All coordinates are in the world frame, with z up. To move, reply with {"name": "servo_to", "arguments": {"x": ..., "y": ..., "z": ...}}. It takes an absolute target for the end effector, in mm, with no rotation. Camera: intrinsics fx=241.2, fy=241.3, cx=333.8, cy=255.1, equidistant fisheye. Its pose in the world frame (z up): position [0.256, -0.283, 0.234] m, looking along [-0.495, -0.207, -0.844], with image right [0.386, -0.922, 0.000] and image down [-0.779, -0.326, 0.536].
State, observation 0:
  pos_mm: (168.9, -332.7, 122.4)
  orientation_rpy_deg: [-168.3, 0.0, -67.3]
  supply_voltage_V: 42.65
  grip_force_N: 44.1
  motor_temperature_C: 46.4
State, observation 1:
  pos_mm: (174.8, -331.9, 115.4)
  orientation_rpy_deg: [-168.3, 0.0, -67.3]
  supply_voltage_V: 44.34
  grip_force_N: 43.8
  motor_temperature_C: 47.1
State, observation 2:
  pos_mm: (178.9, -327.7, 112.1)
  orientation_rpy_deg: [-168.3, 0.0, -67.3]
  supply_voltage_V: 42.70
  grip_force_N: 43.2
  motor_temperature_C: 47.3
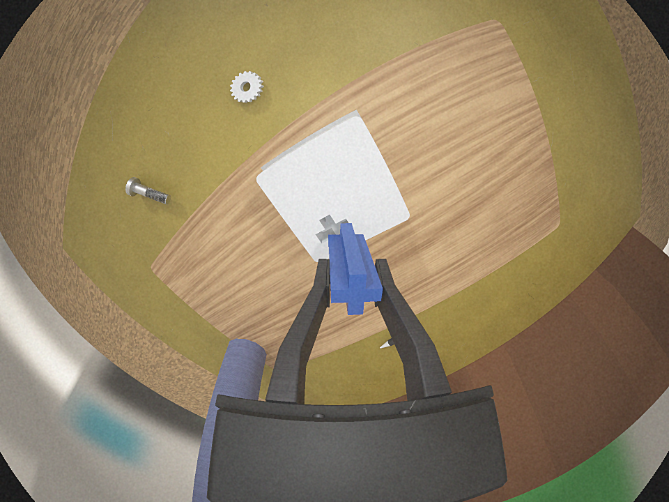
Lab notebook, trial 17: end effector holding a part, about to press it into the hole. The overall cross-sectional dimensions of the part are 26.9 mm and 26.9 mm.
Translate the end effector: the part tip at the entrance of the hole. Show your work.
Now at (178.9, -327.7, 112.1)
Move by (-1.0, 9.8, -8.5)
x: 178.9 - 1.0 = 177.9
y: -327.7 + 9.8 = -317.9
z: 112.1 - 8.5 = 103.6
Answer: {"name": "servo_to", "arguments": {"x": 177.9, "y": -317.9, "z": 103.6}}
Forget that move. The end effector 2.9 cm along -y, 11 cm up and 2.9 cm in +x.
{"name": "servo_to", "arguments": {"x": 207.9, "y": -356.7, "z": 222.1}}
